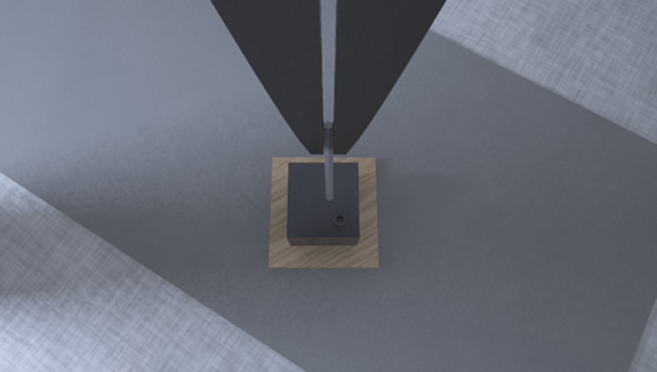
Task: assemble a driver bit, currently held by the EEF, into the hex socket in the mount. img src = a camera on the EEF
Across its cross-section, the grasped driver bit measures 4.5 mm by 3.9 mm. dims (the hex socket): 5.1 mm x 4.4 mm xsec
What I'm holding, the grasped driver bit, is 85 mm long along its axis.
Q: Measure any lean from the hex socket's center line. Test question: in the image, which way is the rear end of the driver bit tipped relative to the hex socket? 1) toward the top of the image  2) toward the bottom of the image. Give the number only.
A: 1
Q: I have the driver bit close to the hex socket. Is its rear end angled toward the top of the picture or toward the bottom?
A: Top
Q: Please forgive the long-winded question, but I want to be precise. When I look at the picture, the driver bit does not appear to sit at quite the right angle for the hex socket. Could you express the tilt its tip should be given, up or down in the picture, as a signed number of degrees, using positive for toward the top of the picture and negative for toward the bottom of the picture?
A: +5°
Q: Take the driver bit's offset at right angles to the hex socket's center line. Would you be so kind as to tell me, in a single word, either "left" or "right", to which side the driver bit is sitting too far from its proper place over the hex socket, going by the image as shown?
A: left
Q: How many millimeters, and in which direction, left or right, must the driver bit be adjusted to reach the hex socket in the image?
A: 7 mm, right
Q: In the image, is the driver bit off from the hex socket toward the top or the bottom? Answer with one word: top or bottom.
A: top
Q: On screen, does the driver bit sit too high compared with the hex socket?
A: Yes
